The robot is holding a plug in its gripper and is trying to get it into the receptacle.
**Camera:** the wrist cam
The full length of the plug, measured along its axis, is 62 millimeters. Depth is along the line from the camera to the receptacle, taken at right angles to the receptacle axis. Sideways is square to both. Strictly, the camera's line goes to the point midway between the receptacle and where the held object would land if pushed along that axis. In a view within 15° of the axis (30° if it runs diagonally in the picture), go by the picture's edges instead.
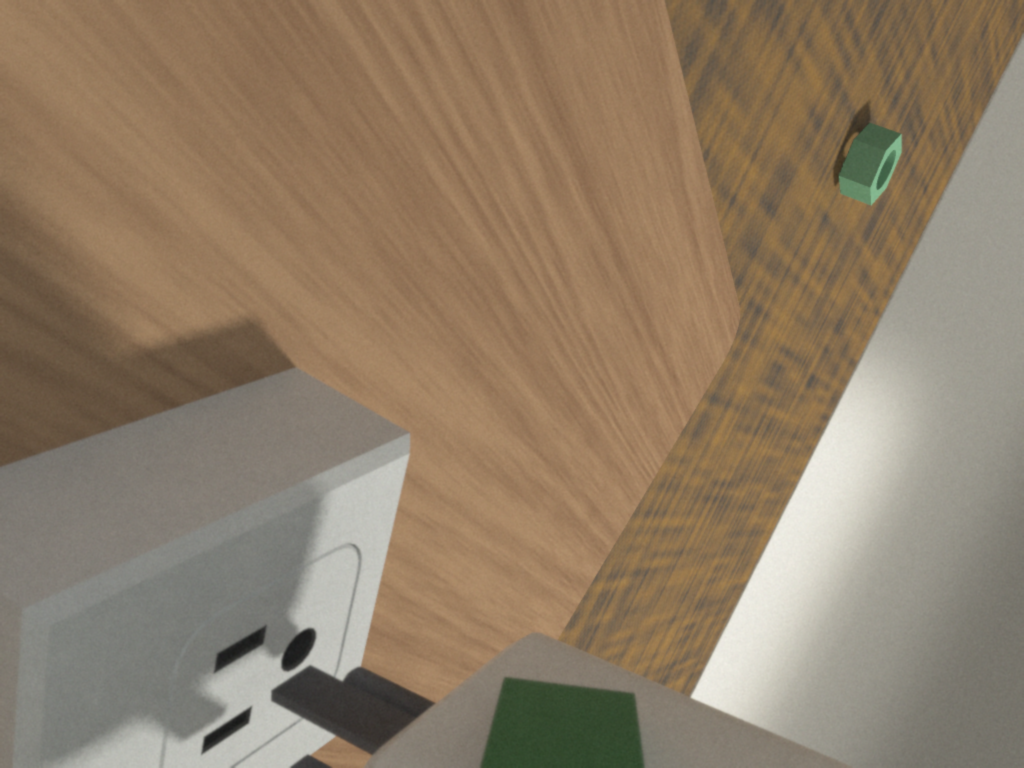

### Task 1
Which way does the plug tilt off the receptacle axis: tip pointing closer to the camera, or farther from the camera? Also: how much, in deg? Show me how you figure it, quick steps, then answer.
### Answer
Tip at (317, 705)
10 mm back along its center line: (382, 740)
If it were straight, that would be at (380, 752)
The difference has a component of 4.1 px closer to the camera
At about 3.1 px/mm, that's 4.1 / 3.1 = 1.3 mm
Its rear end leans asin(1.3 / 10) = 7° that way, so its tip points farther from the camera
So: 7 degrees farther
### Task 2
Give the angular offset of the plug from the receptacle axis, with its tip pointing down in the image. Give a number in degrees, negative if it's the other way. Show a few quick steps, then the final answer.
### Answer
Tip at (317, 705)
10 mm back along its center line: (382, 740)
If it were straight, that would be at (380, 752)
The difference has a component of 11.1 px up in the image
At about 9.07 px/mm, that's 11.1 / 9.07 = 1.2 mm
Its rear end leans asin(1.2 / 10) = 7° that way, so its tip points down in the image
So: 7
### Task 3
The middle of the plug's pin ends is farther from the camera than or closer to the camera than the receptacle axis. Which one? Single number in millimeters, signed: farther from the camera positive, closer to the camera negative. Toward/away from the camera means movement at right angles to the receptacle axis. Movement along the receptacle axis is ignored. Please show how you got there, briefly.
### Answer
Tip at (317, 705), receptacle at (265, 670)
Gap along the axis ≈ 8.0 mm
Pushed straight in, it lands at (270, 670)
Its miss has a component of 4.4 px farther from the camera
Scale that way ≈ 3.77 px/mm
Offset = 4.4 / 3.77 = 1.2 mm
So: 1.2
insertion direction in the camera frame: [-0.81, -0.42, 0.41]
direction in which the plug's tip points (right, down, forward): [-0.84, -0.26, 0.48]
